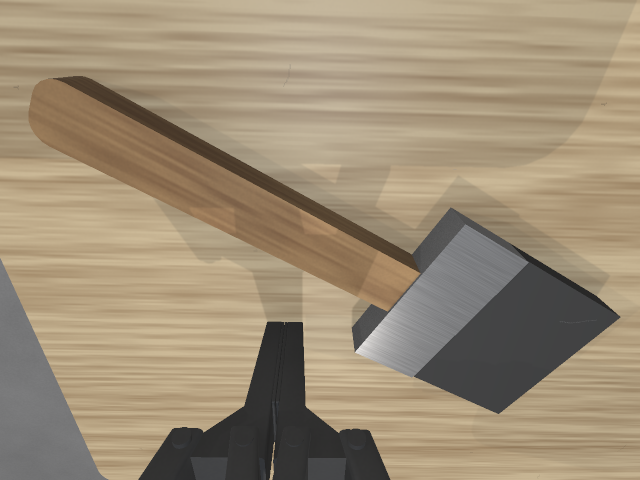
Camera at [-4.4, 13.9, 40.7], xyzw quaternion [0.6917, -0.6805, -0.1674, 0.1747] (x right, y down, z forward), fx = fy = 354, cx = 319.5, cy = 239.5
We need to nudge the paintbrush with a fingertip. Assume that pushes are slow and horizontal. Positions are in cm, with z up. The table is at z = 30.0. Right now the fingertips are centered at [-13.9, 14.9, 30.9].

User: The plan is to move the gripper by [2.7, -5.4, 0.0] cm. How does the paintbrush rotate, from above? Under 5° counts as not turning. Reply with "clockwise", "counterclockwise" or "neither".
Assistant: neither
